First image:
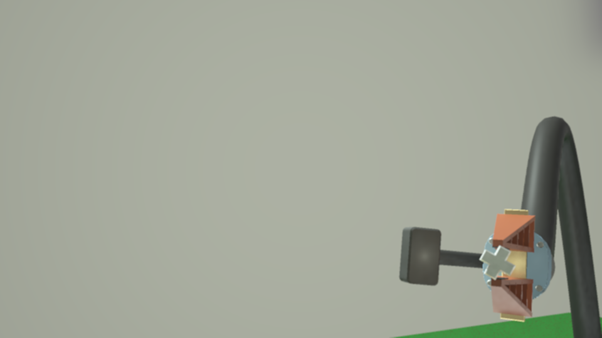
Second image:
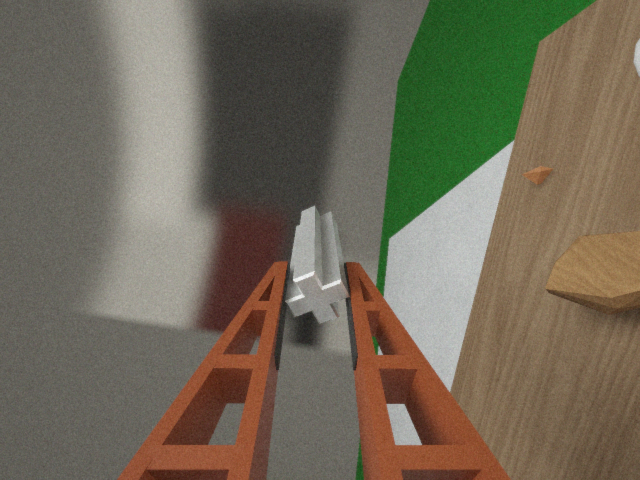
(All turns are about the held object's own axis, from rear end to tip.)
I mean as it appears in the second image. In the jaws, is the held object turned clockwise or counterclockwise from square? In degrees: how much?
counterclockwise, 25.3°
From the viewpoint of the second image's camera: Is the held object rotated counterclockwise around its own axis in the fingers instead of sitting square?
yes
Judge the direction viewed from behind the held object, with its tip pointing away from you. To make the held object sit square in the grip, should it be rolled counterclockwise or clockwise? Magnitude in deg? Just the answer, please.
clockwise, 25.3°
